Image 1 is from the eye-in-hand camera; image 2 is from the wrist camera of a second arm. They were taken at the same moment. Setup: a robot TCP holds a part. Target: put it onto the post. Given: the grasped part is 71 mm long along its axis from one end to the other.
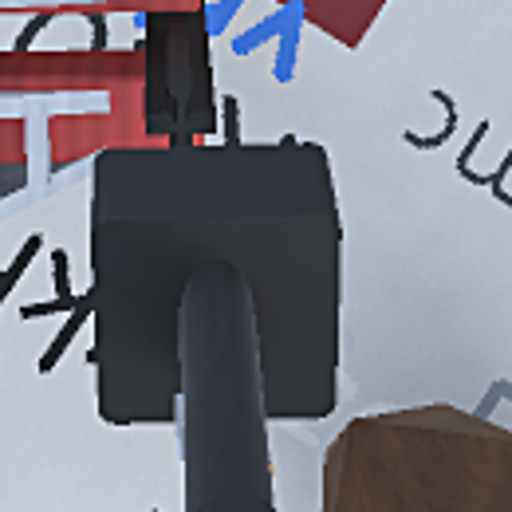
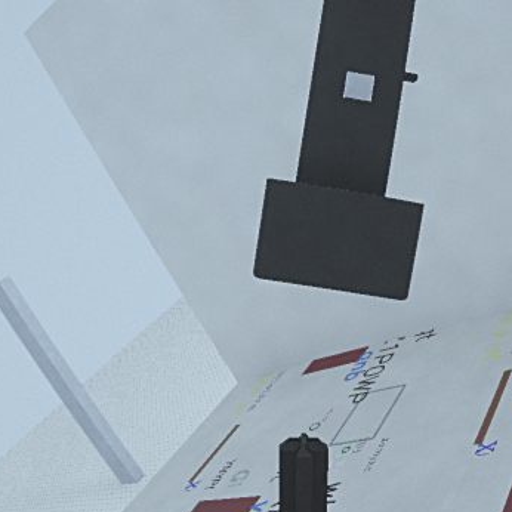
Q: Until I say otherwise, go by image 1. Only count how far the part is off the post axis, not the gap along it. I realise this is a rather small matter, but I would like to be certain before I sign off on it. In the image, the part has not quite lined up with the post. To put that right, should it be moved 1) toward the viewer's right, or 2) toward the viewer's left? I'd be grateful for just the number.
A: 2
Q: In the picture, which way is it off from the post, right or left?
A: right
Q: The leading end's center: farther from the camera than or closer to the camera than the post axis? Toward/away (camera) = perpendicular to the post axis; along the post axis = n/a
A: Farther
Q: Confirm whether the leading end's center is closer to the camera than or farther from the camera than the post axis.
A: Farther
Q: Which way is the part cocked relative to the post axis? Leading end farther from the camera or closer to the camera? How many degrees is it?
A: Closer, 9°
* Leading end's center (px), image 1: (211, 244)
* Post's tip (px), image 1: (180, 128)
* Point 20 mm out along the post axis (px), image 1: (185, 217)
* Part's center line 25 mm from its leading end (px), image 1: (225, 449)
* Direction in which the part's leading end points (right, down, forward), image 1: [0.02, -0.40, 0.92]
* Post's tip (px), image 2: (303, 438)
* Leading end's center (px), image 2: (326, 278)
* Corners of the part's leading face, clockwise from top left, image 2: (256, 259), (385, 279), (409, 302), (251, 278)
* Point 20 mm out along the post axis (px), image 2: (305, 273)
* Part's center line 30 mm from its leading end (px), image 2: (365, 27)
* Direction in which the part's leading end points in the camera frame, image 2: [-0.15, 0.96, 0.24]
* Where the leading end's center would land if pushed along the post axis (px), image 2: (323, 432)
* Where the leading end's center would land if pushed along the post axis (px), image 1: (204, 156)
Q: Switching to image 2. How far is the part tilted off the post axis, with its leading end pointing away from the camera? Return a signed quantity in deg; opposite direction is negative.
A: -1
